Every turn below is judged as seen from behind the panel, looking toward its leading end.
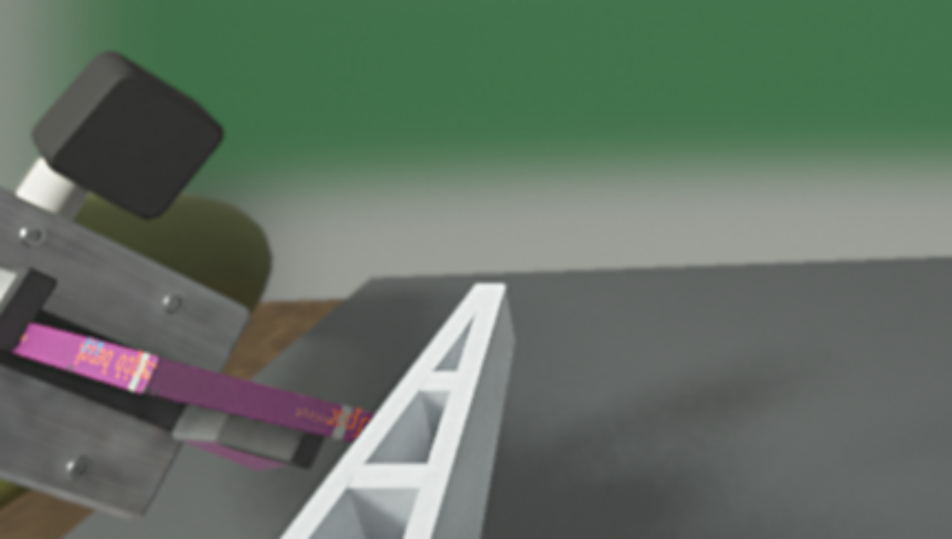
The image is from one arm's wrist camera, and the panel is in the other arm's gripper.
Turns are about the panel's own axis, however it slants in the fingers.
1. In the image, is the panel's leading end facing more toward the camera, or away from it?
toward

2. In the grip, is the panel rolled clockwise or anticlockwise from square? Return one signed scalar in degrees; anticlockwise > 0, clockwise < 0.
-8
